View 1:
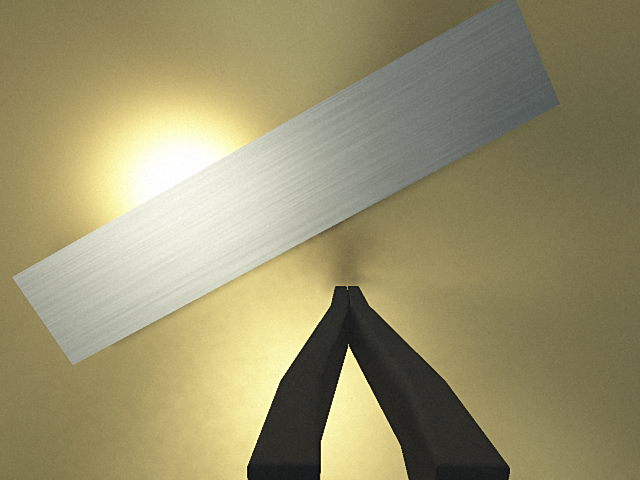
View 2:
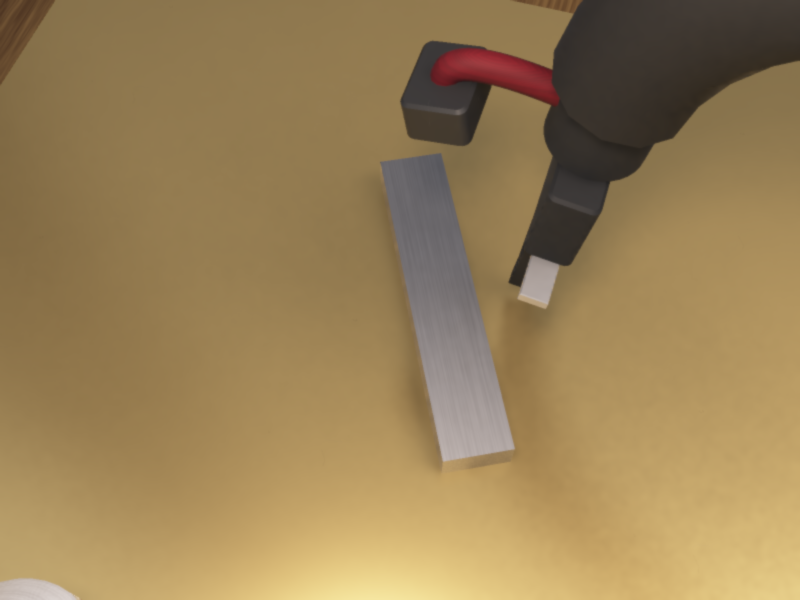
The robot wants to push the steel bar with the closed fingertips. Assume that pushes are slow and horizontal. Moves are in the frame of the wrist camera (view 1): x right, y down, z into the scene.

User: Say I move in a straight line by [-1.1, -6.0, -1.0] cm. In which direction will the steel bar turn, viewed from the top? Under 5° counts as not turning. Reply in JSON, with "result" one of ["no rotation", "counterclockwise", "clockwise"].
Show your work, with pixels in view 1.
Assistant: The push goes from [346, 306] to [317, 143].
In view 1, it goes mostly up.
The center of mass is at [278, 192].
The push's line passes right of the center of mass.
Pushing up, right of the center of mass, turns it counterclockwise.
Answer: {"result": "counterclockwise"}

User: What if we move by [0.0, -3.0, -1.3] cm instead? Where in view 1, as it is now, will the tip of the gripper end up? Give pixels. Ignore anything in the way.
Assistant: [349, 226]

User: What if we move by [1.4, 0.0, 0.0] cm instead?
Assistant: [382, 306]

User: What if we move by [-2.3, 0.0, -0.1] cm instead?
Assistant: [286, 307]

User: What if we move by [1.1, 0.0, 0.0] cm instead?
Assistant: [376, 306]
